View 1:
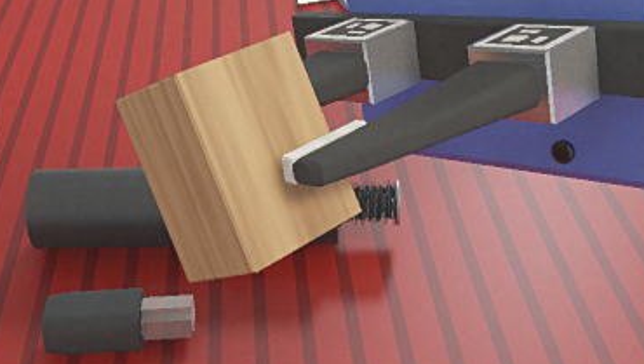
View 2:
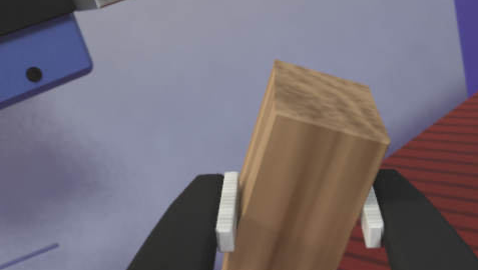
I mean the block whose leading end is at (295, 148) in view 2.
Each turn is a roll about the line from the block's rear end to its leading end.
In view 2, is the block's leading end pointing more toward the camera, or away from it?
away
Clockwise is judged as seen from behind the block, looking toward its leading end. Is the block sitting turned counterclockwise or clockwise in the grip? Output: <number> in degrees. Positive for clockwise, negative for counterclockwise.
+18
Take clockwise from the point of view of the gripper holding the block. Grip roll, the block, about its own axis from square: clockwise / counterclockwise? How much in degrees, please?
18° clockwise
